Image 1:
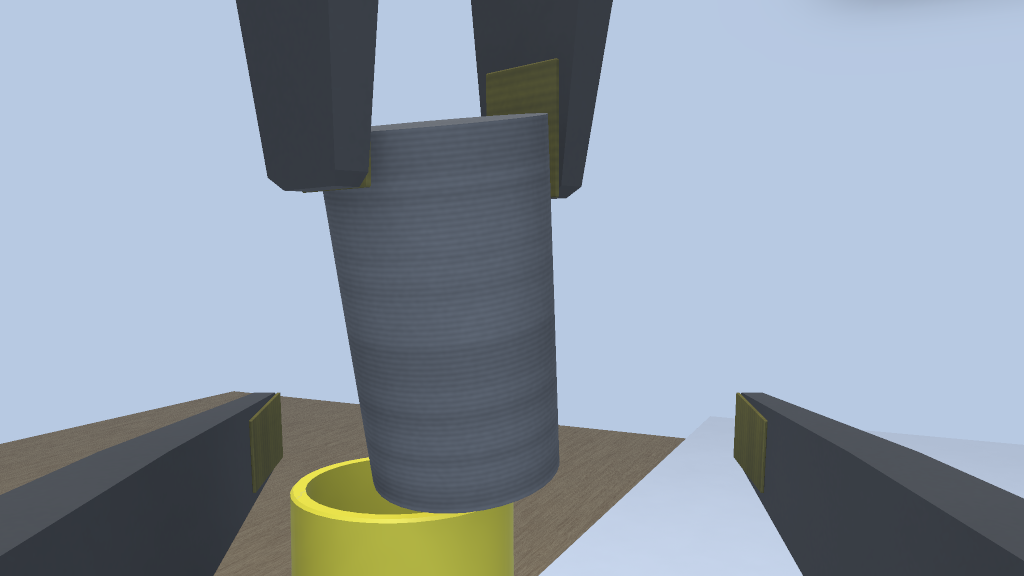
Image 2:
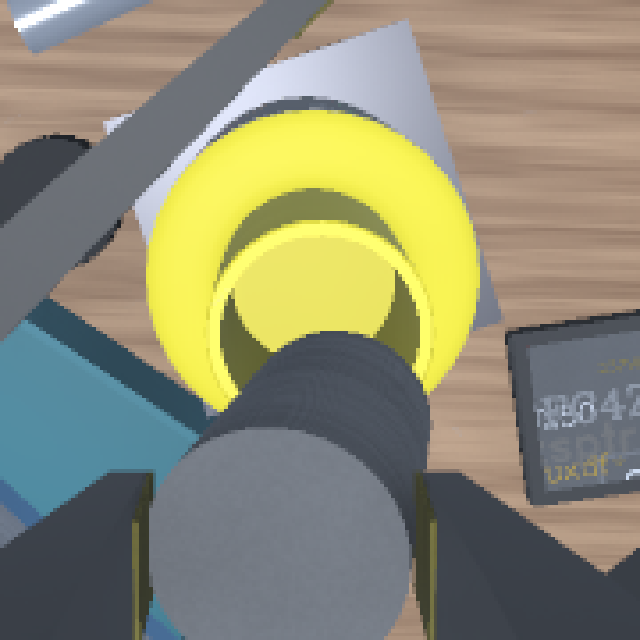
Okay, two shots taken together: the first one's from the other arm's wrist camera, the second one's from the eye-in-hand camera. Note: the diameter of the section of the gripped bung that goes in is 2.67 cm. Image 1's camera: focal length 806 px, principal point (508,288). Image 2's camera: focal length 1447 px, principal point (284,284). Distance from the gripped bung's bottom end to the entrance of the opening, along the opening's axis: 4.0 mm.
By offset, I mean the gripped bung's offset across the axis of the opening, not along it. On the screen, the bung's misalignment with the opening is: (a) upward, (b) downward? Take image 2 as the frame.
(b) downward
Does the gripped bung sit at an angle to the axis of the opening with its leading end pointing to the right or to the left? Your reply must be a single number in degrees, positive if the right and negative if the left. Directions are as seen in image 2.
10
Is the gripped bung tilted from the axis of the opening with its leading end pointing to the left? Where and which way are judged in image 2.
no
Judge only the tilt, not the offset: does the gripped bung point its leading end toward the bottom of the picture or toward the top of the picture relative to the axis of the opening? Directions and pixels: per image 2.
up
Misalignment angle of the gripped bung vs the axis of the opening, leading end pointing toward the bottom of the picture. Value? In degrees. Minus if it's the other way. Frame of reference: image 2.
-4
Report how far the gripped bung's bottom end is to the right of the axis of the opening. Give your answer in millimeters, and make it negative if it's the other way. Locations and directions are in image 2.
2.4
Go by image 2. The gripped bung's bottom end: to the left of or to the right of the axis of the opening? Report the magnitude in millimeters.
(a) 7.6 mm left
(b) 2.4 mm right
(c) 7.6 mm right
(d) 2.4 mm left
b
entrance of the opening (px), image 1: (403,482)
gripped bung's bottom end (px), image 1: (466,466)
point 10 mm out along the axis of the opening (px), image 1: (403,412)
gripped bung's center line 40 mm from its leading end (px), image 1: (436,167)
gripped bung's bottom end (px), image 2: (338,420)
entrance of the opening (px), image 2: (320,334)
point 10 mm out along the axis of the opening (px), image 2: (321,349)
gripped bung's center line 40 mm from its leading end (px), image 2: (284,537)
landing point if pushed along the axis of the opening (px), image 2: (337,413)
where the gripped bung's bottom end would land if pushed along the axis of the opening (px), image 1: (466,495)
